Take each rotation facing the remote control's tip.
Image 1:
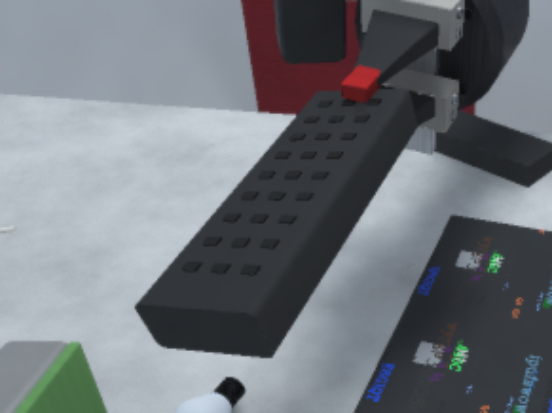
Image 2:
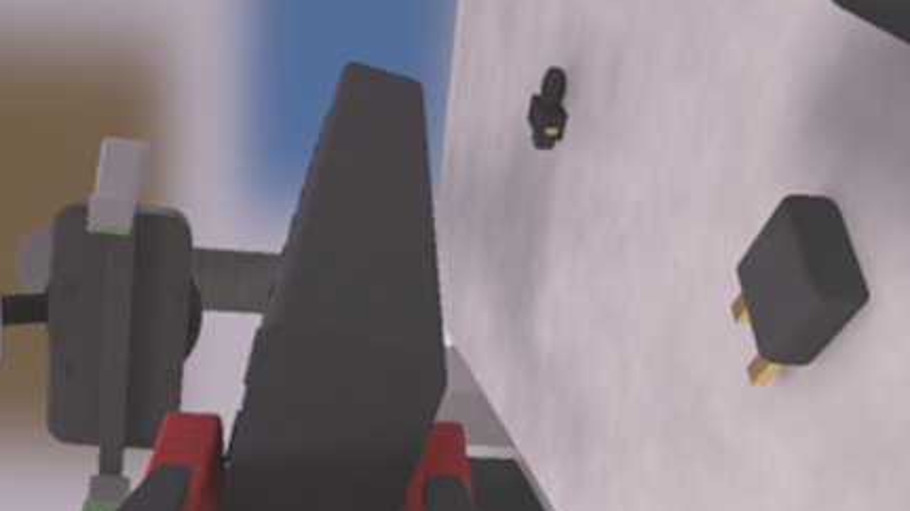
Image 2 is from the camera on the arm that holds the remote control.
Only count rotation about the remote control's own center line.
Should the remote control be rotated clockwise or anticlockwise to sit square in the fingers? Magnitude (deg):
14° clockwise
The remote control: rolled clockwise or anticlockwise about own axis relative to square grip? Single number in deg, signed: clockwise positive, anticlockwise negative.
-14
